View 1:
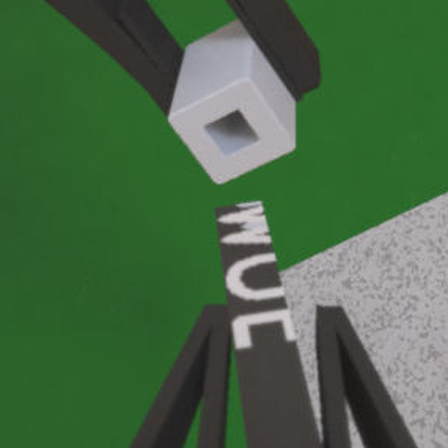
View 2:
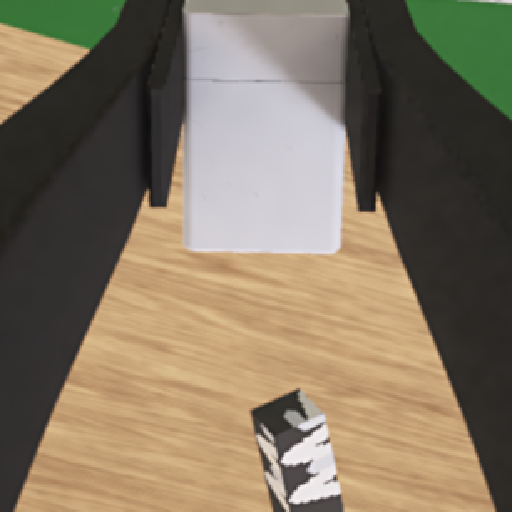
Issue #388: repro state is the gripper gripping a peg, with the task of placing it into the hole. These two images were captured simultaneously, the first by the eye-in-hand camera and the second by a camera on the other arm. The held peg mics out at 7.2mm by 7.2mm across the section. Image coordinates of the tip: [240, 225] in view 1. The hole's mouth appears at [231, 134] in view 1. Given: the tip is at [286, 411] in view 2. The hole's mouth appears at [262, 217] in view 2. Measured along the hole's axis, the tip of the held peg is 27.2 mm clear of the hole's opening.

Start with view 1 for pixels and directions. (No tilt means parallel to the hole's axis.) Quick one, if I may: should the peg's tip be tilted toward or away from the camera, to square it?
Toward
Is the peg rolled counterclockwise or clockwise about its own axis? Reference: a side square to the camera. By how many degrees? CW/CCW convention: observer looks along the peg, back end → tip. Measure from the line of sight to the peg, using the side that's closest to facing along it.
Clockwise, 3 degrees
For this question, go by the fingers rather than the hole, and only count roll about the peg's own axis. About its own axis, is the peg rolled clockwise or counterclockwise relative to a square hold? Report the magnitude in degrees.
Counterclockwise, 6 degrees
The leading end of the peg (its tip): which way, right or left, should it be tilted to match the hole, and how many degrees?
Right, 8°
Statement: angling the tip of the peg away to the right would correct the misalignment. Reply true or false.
true
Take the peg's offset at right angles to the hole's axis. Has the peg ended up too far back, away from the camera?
No
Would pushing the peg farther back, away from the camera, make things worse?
No
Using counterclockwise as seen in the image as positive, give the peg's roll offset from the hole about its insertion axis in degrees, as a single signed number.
-25
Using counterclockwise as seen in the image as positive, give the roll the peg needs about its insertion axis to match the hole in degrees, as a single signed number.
25
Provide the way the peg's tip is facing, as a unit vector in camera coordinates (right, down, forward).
[-0.08, -0.30, 0.95]
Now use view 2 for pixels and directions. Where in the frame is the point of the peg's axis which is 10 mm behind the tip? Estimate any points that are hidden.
[301, 480]
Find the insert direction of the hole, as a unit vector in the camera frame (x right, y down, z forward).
[0.02, -0.96, -0.27]
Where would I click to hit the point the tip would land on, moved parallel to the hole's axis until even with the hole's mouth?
[291, 216]
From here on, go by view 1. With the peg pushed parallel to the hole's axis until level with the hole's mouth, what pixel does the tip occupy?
[248, 127]
